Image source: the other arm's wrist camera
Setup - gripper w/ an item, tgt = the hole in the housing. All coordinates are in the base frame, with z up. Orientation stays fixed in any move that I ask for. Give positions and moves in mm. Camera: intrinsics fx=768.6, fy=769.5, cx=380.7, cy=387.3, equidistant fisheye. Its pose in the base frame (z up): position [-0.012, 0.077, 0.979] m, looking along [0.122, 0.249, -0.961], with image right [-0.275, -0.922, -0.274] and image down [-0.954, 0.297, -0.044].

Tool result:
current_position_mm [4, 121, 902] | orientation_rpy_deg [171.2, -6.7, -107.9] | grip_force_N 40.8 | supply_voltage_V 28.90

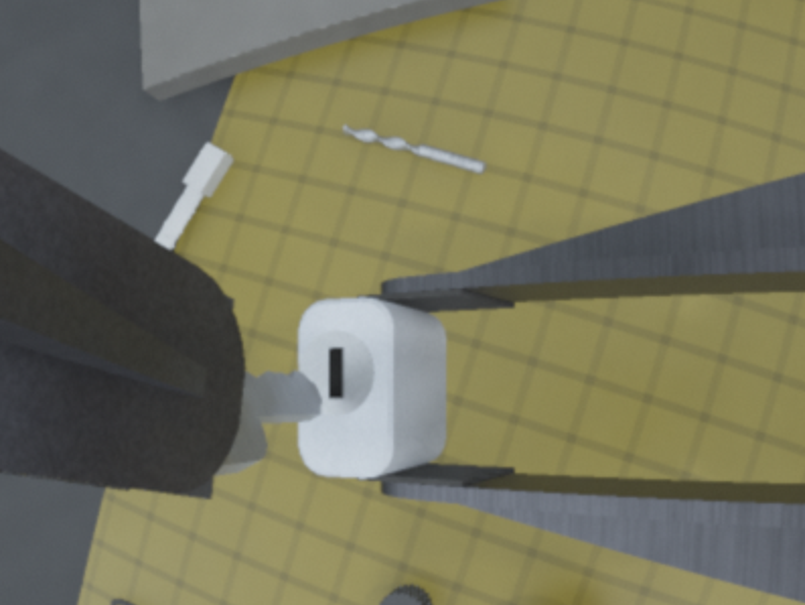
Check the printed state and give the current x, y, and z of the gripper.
[4, 121, 902]
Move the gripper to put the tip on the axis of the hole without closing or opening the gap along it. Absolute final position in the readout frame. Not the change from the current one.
[7, 118, 902]
